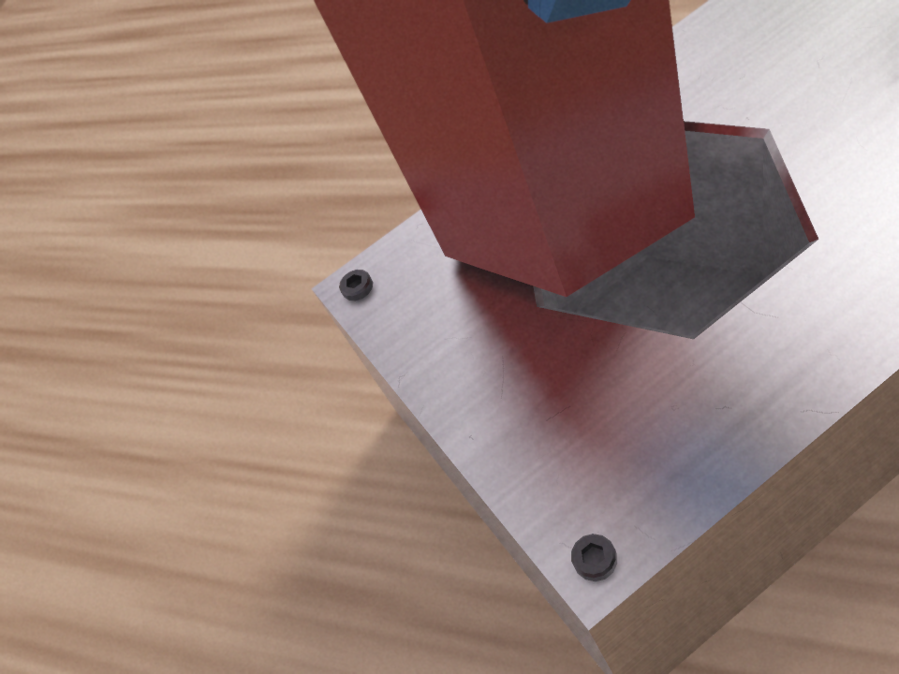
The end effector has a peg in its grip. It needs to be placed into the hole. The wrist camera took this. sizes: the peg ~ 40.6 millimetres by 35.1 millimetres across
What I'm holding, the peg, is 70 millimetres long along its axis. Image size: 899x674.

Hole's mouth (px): (656, 215)
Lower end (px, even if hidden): (565, 188)
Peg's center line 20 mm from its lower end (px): (534, 85)
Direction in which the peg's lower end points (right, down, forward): [0.30, 0.53, 0.79]
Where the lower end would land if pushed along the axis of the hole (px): (567, 196)
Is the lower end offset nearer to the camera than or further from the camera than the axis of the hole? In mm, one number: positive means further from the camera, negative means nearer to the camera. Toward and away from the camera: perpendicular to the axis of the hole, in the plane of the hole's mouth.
7.5
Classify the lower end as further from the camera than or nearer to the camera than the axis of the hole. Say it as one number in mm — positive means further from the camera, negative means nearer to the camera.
7.5
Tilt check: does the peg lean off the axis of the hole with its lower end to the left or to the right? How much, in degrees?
1 degree right
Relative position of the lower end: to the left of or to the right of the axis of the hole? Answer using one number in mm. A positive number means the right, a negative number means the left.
-11.8
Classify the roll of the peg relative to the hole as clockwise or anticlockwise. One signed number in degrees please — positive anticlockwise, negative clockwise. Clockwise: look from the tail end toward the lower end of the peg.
-8
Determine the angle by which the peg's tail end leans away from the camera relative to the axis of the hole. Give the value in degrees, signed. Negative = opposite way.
-1
